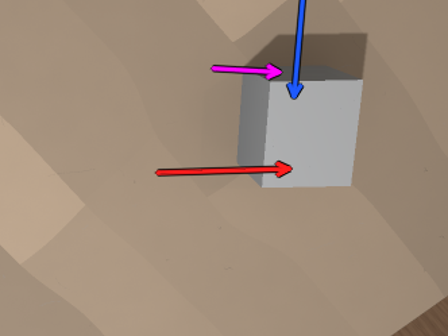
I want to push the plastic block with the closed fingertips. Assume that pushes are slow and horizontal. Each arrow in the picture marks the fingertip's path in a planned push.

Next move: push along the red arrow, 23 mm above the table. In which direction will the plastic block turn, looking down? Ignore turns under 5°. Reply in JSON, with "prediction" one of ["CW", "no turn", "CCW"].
{"prediction": "CCW"}

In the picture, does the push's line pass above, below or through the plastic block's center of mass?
Below it

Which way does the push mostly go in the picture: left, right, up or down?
right

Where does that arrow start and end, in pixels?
From (158, 172) to (288, 168)
